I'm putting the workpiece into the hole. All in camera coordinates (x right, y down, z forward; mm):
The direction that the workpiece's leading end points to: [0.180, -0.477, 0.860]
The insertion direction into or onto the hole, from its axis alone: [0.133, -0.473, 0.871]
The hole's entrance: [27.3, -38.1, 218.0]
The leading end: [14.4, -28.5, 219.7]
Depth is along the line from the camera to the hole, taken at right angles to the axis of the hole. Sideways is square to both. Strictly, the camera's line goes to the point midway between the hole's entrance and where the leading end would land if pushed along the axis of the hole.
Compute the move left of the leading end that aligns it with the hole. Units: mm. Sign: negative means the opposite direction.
-11.5

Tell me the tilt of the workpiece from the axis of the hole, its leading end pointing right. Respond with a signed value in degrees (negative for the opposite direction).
2.7

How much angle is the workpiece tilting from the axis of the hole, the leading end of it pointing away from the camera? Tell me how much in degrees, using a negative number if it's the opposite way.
-0.8

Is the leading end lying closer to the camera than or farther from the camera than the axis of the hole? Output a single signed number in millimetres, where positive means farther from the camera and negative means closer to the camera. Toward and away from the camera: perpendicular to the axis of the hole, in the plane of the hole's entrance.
10.4
